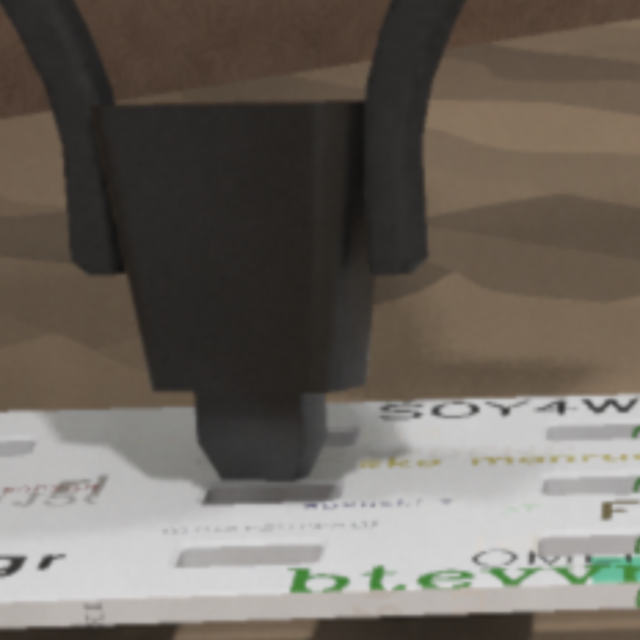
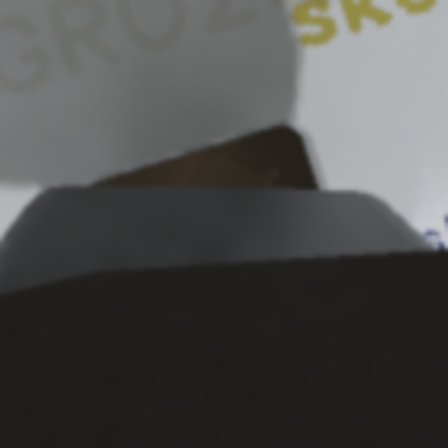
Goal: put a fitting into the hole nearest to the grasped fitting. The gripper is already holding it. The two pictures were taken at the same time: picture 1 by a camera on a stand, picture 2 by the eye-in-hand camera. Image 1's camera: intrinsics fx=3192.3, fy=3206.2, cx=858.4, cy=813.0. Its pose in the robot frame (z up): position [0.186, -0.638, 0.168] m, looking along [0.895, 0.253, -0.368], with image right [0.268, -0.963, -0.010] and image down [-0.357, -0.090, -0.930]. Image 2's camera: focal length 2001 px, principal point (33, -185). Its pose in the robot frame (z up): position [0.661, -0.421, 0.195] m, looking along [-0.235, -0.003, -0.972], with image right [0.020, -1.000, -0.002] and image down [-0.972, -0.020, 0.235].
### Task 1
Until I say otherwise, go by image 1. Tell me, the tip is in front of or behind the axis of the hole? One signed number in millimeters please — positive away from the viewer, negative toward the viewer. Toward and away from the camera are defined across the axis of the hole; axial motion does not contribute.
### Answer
-0.3
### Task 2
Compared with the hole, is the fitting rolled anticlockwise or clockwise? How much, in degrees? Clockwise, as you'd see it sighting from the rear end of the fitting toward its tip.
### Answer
18.6 degrees clockwise
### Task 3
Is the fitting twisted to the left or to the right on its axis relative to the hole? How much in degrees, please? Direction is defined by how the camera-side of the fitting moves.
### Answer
18.6 degrees left
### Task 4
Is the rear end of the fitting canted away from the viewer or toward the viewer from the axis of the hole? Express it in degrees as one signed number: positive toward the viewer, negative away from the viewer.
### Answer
-8.0
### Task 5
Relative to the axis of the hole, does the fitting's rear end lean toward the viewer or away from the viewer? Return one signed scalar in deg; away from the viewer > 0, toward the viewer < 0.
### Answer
8.0
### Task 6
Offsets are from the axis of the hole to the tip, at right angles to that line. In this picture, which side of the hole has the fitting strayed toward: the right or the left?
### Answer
It has strayed toward the left.
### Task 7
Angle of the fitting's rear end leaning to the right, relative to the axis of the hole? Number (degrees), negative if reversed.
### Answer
1.0
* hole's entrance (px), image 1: (270, 491)
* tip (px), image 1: (265, 478)
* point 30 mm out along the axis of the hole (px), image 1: (254, 284)
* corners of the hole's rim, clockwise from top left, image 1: (207, 483), (341, 479), (335, 500), (198, 504)
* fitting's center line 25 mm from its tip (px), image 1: (254, 301)
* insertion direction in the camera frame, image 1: [0.01, 0.93, 0.37]
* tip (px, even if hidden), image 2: (202, 233)
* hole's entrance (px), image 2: (205, 216)
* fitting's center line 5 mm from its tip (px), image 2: (204, 253)
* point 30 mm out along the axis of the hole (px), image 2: (241, 406)
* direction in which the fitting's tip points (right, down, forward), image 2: [0.05, -0.10, 0.99]
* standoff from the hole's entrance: 2.1 mm
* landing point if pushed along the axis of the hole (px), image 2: (199, 222)
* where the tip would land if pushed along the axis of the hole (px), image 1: (266, 492)
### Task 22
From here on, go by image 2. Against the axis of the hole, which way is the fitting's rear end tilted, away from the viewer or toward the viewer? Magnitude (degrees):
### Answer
8.0 degrees toward
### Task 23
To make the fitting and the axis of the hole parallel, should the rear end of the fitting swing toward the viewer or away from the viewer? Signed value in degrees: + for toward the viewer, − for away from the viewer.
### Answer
-8.0
